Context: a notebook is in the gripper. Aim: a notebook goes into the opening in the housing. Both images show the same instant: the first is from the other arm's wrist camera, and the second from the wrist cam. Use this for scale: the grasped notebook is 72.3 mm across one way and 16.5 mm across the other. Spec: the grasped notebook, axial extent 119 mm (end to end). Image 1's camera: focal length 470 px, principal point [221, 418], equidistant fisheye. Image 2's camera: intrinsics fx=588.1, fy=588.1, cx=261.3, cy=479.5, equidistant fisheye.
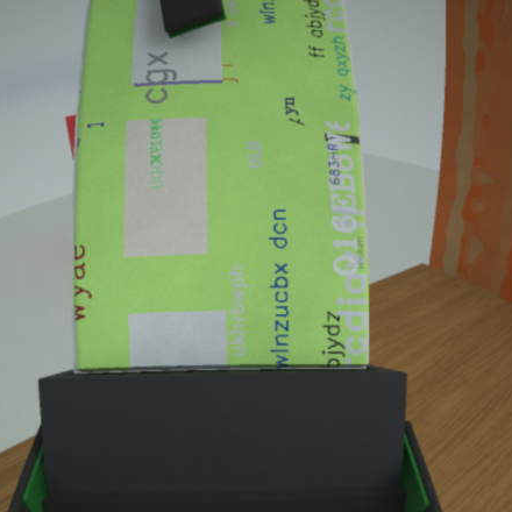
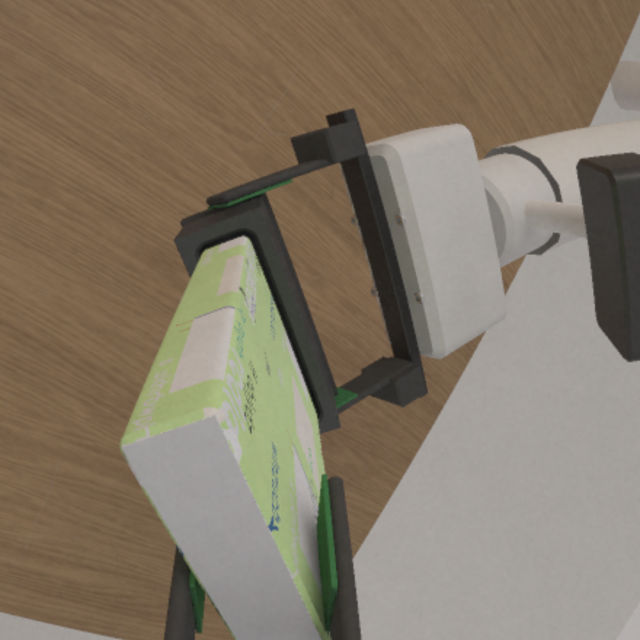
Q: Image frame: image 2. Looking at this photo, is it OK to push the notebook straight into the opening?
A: Yes. It's lined up and straight, so guide it straight in.

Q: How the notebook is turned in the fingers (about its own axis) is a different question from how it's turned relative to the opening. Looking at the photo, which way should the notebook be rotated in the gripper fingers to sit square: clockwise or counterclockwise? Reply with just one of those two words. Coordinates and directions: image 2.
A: clockwise

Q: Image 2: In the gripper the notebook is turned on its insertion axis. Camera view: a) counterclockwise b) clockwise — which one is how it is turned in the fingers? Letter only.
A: a

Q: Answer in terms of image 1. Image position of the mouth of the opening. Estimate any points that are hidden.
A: [222, 368]

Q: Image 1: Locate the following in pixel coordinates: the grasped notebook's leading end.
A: [222, 367]

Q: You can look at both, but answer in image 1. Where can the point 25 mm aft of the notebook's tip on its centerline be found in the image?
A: [220, 268]

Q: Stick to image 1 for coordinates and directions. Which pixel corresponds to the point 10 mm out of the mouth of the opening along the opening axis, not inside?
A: [222, 328]

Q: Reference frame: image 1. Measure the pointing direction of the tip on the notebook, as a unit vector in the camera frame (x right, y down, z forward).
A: [0.02, 0.98, 0.18]

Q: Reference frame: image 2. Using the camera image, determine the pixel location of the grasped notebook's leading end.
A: [263, 339]

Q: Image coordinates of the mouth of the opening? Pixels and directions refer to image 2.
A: [263, 338]

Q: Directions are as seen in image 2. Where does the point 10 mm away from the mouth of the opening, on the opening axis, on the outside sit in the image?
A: [263, 350]

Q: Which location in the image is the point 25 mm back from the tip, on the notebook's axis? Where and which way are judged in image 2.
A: [262, 369]

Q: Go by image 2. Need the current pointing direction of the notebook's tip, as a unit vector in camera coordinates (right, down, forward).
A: [0.01, -0.57, 0.82]

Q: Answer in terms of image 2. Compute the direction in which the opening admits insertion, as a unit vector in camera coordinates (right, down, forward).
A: [0.01, -0.57, 0.82]

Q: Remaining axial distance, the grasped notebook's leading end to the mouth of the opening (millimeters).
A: 0.2 mm

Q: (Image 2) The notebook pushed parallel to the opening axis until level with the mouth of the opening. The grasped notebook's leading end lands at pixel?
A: [263, 339]

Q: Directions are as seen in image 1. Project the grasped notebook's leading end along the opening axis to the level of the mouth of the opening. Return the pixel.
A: [222, 368]

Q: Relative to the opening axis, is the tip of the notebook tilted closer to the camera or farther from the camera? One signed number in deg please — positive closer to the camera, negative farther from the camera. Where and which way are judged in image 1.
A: 0
